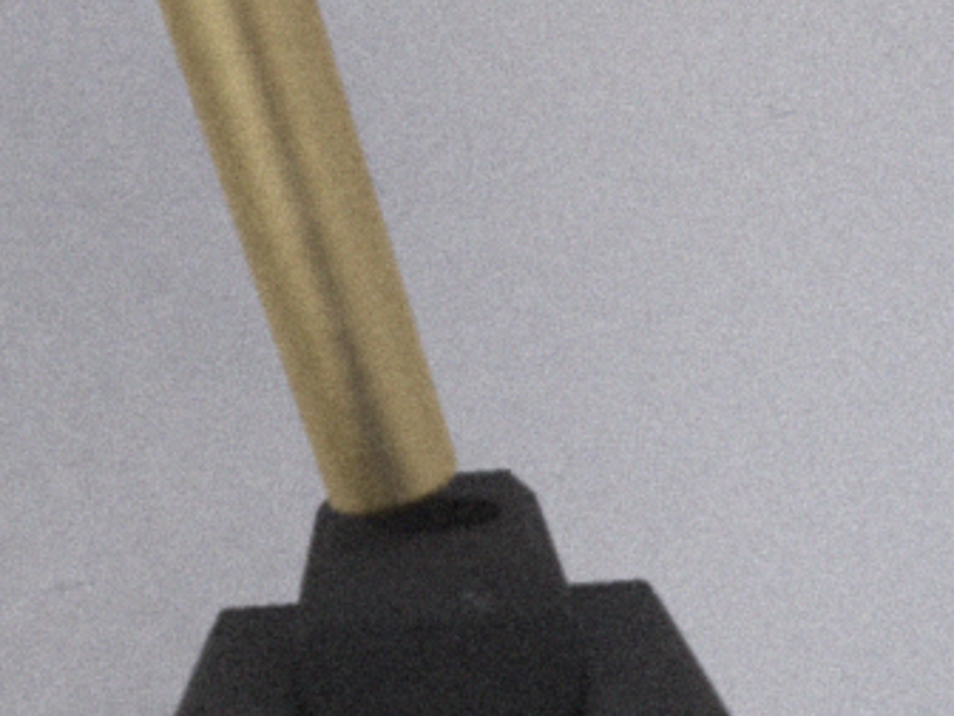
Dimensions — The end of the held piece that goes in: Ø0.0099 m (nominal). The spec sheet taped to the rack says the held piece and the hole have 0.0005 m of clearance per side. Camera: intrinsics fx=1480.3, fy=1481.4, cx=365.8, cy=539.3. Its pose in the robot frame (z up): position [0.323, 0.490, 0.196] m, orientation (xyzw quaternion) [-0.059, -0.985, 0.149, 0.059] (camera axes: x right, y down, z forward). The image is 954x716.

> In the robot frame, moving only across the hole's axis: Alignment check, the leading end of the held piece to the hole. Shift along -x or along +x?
-x
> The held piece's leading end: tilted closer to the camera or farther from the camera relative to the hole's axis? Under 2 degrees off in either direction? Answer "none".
Farther
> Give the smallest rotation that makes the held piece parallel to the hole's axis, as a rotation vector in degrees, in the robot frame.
[4, -7, -11]
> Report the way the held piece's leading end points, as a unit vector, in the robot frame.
[-0.26, 0.78, -0.58]
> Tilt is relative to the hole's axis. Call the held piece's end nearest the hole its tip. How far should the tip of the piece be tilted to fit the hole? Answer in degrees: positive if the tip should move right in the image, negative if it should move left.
-13°
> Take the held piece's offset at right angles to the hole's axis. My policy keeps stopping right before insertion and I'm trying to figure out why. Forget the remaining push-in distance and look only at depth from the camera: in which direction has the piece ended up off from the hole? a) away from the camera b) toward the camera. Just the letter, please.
b
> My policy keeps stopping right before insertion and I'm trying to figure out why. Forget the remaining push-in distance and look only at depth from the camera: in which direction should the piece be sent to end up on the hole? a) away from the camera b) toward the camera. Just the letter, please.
a
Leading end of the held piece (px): (397, 493)
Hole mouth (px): (432, 514)
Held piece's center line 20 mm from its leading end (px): (312, 231)
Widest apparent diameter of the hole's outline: 140 px
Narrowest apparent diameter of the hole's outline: 37 px
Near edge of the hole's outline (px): (434, 533)
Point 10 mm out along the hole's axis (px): (423, 387)
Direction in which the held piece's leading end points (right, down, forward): [0.30, 0.88, 0.36]
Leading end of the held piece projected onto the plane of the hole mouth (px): (400, 536)
